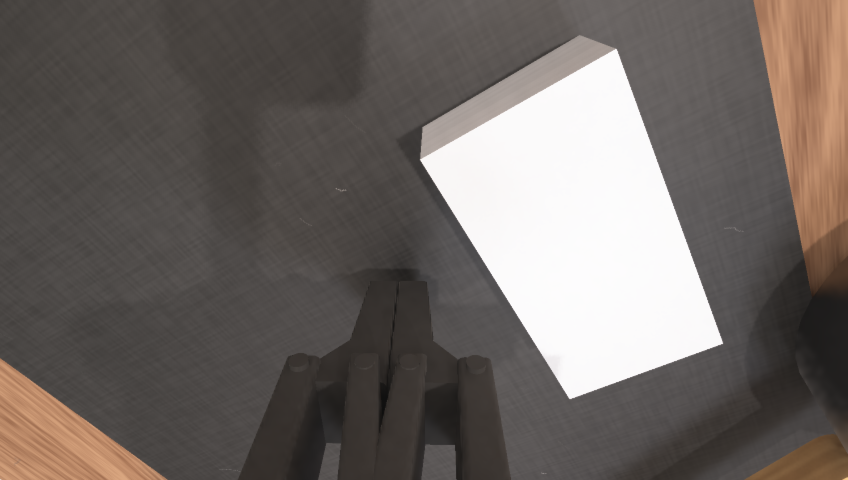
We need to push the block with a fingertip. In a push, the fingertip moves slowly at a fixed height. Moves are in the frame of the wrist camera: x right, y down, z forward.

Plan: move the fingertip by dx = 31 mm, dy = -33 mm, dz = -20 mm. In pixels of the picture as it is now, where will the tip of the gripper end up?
[512, 196]

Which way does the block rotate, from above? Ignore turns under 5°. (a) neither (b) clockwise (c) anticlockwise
b
